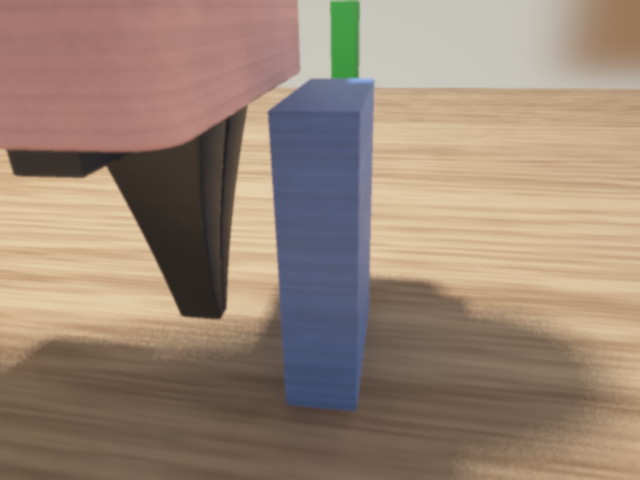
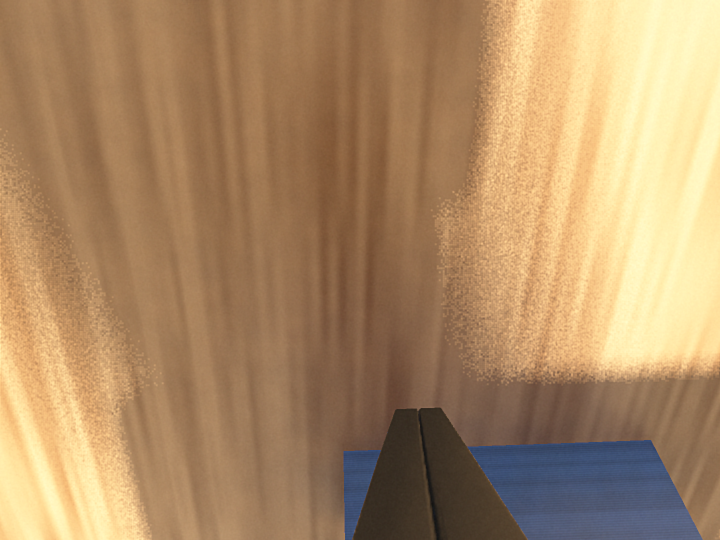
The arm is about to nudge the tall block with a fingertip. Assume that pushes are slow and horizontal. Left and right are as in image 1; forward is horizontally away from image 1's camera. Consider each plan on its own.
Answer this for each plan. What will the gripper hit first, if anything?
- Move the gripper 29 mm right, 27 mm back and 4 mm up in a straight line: The tall block
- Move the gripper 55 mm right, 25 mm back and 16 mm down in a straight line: The tall block
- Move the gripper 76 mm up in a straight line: Nothing
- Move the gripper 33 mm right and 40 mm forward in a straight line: The tall block
